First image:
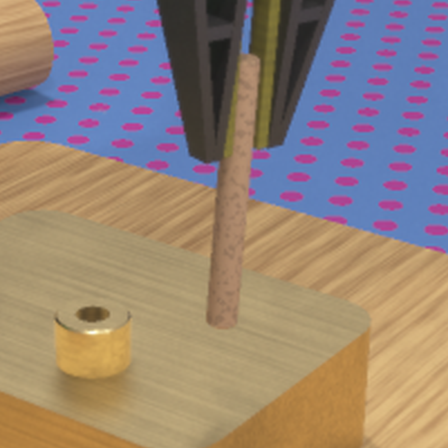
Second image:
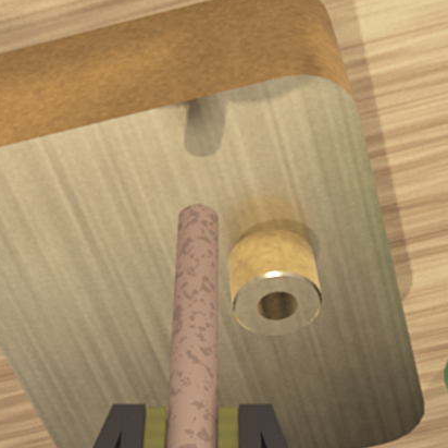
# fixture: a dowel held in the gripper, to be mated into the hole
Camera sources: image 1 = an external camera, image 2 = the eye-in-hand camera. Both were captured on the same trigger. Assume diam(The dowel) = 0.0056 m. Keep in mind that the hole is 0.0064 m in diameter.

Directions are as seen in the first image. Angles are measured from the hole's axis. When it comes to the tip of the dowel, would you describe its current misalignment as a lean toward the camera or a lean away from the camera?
Toward
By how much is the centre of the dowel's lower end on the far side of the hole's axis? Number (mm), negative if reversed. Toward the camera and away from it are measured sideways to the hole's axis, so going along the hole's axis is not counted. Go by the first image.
-9
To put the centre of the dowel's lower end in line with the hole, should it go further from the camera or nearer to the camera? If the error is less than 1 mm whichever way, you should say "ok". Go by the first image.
Further
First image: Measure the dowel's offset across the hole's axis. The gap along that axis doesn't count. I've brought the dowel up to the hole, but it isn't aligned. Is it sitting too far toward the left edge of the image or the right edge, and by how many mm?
The right edge, 23 mm
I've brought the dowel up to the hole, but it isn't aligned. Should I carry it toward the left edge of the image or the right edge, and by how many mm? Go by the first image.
The left edge, 23 mm
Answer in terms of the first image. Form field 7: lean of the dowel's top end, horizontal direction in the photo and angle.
Right, 3°
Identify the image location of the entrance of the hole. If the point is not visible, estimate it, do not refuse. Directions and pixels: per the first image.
x=92, y=314
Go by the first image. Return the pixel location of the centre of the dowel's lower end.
x=221, y=323
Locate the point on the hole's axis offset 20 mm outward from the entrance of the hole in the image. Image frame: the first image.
x=91, y=214
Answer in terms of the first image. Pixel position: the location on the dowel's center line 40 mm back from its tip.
x=239, y=110
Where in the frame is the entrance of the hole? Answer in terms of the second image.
x=277, y=306
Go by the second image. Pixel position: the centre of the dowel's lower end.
x=198, y=216
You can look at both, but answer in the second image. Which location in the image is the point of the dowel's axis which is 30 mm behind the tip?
x=193, y=396
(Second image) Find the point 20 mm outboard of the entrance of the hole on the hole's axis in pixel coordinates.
x=293, y=416
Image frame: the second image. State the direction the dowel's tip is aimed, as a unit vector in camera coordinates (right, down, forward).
[0.00, -0.53, 0.85]
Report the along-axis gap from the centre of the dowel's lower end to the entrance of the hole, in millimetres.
3 mm
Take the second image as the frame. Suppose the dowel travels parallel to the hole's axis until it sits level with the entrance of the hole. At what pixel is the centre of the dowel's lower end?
x=197, y=202
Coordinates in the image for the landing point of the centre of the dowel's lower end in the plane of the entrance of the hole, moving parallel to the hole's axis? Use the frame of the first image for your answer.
x=221, y=338
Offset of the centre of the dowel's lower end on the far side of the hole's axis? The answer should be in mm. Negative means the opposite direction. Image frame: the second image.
-23
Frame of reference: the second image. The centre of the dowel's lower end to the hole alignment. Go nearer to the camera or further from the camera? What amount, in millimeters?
Further, 23 mm
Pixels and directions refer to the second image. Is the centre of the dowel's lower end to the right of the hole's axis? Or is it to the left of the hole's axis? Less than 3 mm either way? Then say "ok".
Left
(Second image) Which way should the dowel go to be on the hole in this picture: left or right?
right
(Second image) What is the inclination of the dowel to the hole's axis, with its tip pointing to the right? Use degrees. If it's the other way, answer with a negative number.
4
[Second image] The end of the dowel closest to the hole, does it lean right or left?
It leans right.
